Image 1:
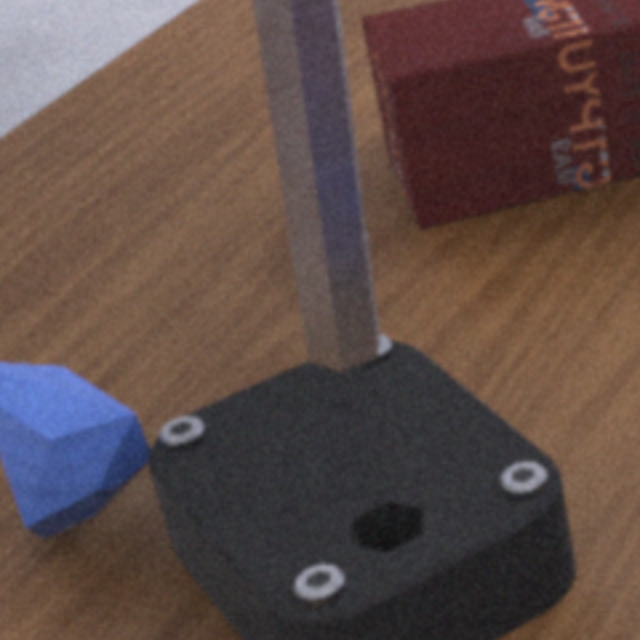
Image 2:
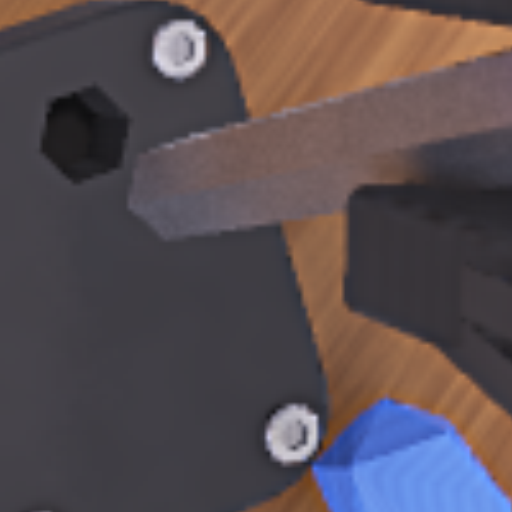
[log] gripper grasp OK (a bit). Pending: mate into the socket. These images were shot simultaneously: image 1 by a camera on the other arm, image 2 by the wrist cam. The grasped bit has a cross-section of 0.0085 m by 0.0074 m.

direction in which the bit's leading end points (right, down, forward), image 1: [-0.03, 0.82, 0.58]
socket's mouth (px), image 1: [387, 526]
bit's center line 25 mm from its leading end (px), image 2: [273, 167]
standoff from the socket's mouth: 22.1 mm
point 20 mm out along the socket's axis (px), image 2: [162, 146]
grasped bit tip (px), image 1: [344, 349]
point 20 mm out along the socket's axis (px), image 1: [355, 381]
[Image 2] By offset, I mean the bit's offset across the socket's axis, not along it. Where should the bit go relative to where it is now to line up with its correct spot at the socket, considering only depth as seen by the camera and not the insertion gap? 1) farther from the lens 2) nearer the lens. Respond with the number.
2
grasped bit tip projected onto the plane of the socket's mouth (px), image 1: [380, 509]
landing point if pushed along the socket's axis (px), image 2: [86, 172]
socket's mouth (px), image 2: [85, 134]
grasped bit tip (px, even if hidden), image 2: [172, 189]
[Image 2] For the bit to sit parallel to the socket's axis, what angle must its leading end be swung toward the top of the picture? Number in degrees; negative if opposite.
+7.0
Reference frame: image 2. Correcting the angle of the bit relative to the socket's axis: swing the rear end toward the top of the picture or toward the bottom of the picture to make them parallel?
down
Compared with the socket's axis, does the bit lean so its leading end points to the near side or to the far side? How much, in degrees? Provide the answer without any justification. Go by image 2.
4.7° to the far side
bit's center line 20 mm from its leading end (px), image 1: [324, 200]
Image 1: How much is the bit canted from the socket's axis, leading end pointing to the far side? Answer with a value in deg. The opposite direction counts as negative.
+7.7
